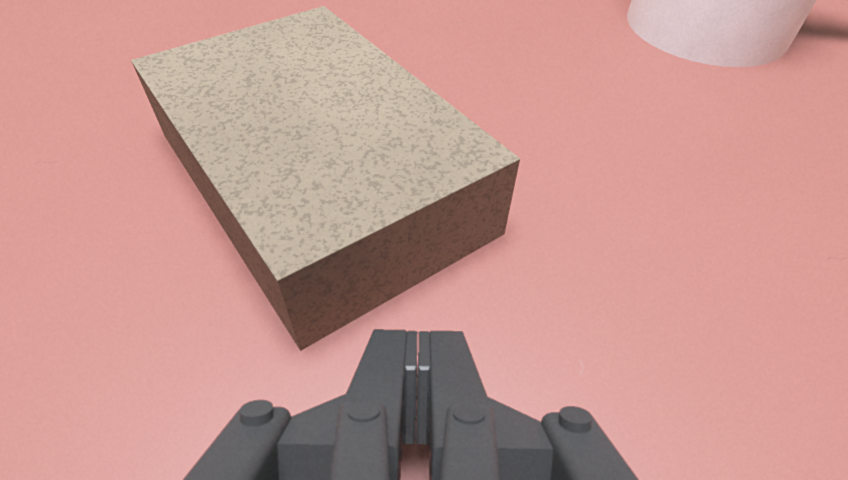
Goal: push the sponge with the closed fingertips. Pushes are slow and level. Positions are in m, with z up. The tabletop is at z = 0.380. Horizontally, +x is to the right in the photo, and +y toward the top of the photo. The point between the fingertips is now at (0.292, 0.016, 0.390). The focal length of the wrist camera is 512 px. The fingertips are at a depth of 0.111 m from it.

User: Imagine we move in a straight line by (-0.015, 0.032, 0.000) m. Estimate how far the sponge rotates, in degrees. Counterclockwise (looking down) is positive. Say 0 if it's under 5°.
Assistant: 0

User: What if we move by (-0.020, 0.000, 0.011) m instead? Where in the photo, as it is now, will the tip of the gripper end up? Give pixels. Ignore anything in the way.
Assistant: (319, 338)

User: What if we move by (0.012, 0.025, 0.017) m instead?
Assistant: (473, 227)
